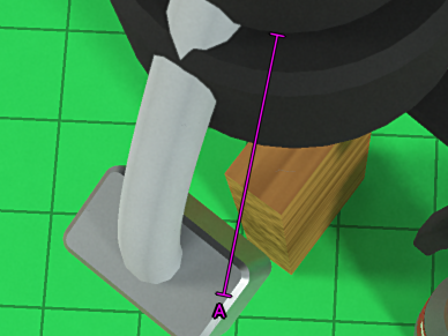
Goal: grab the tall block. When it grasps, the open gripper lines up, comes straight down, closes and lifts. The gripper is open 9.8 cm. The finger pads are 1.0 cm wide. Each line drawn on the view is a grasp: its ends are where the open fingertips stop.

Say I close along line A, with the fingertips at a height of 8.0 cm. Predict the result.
It slips out as the fingers close.
